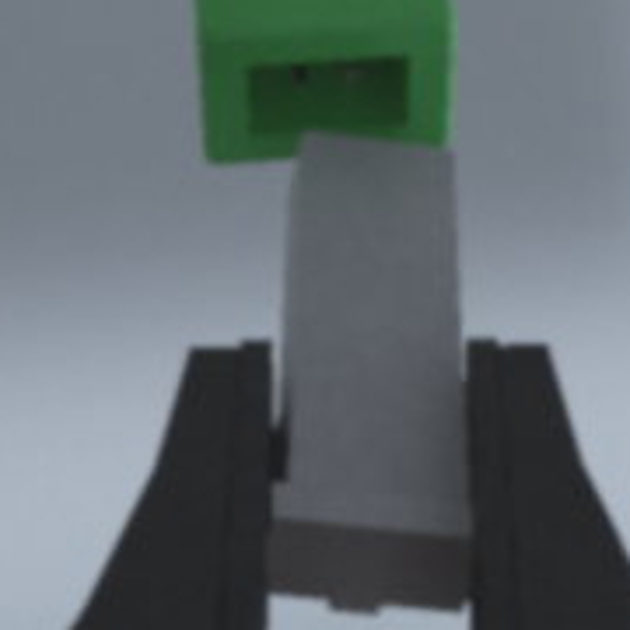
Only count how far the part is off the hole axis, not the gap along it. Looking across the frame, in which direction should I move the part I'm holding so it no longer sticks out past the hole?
To the left.
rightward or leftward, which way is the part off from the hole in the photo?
rightward
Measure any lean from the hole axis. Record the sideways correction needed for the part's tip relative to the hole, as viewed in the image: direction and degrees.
Left, 5°
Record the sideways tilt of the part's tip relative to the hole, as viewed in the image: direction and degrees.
Right, 5°
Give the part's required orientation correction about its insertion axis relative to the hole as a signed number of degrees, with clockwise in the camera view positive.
-10°
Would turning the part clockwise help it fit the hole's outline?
No.
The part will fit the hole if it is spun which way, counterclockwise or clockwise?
counterclockwise
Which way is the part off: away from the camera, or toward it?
away
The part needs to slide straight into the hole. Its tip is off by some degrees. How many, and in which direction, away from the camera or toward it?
6 degrees, away from the camera.
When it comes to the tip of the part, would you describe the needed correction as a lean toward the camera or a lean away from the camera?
Toward
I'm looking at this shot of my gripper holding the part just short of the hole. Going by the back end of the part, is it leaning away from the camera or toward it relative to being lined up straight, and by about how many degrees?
Toward the camera, 6°
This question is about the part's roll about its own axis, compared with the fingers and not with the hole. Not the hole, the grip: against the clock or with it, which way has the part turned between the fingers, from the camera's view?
with
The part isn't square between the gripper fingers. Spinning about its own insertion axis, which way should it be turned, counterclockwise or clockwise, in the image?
counterclockwise
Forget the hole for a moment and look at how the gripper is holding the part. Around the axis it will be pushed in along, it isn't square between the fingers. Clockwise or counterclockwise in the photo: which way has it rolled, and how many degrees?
clockwise, 10 degrees
